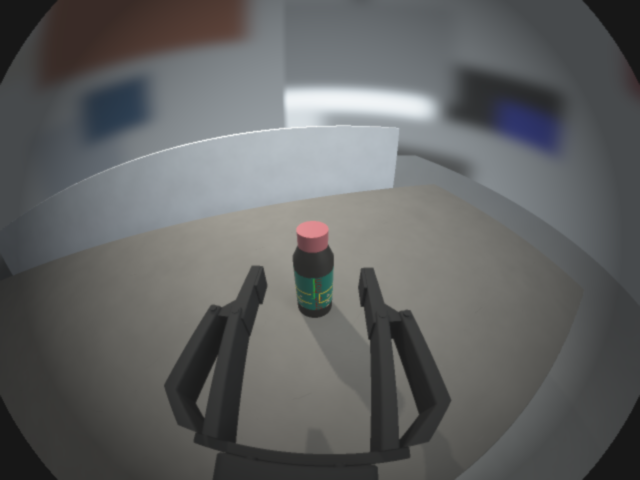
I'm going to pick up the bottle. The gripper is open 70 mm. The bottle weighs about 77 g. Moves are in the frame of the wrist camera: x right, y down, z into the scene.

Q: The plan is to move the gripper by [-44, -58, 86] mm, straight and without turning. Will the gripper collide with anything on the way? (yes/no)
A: yes

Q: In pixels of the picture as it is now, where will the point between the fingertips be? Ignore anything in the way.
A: [275, 213]

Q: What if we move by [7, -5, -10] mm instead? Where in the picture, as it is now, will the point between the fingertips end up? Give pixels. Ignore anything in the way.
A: [321, 272]

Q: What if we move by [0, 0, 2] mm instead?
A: [312, 277]

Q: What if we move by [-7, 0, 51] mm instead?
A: [306, 268]

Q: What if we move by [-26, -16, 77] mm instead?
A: [290, 250]

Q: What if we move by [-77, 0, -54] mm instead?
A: [175, 287]

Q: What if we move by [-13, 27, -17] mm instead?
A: [292, 320]

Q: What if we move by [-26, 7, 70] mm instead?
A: [289, 272]

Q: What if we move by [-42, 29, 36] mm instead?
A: [268, 300]
